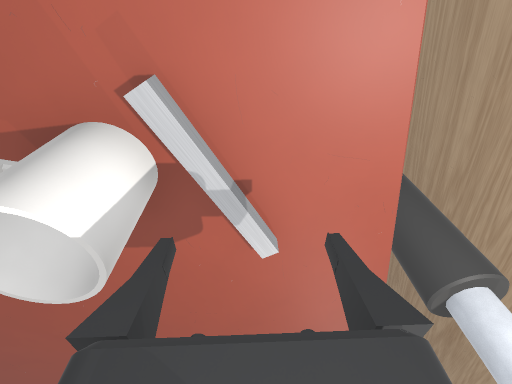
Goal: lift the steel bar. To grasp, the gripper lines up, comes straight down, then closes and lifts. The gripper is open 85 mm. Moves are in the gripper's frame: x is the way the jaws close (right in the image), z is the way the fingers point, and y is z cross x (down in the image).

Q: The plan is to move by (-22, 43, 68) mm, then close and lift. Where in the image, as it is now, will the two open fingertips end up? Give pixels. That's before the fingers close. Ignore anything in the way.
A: (176, 219) and (272, 217)

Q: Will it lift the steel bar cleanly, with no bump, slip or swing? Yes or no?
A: No
